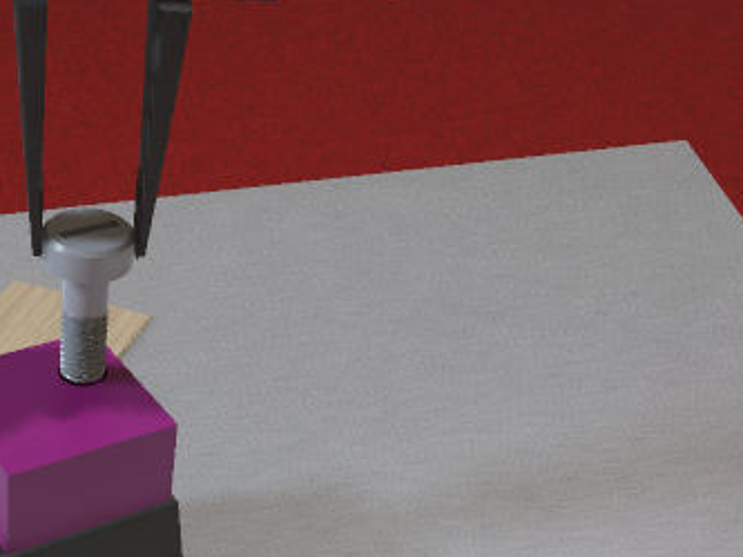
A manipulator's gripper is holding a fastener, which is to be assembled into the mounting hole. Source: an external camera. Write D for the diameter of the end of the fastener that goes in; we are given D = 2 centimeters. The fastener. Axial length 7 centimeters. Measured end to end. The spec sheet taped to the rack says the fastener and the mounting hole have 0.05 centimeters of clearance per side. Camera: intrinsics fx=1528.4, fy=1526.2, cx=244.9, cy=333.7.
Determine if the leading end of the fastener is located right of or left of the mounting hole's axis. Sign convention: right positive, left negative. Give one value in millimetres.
-0.2

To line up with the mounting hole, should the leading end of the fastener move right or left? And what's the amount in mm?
Right, 0.2 mm

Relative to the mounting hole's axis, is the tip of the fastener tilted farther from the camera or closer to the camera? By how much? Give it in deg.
0°

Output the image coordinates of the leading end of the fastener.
(82, 370)

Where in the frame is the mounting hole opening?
(82, 372)

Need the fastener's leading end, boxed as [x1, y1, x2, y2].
[61, 357, 103, 382]

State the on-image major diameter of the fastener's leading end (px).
42 px

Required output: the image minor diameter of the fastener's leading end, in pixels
24 px

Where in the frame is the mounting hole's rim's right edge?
(107, 373)

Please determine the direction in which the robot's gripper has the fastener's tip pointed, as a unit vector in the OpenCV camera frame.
[-0.10, 0.82, 0.56]

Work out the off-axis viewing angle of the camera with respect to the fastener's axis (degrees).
54°

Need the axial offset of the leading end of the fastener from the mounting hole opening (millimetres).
1.2 mm

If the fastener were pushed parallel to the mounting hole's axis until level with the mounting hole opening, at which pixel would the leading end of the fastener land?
(82, 372)
